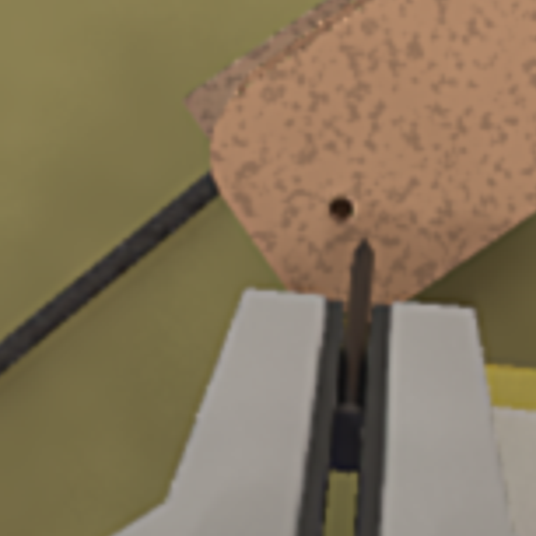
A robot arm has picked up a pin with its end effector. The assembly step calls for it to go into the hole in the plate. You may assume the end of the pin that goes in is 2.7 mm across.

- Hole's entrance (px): x=341, y=211
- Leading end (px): x=365, y=238
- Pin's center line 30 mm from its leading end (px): x=351, y=394
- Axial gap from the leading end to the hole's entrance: 4.7 mm
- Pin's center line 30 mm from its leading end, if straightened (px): x=354, y=356
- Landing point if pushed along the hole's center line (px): x=366, y=225

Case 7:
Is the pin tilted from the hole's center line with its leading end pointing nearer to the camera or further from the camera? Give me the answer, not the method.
Nearer

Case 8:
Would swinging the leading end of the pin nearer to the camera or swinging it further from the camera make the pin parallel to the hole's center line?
Further
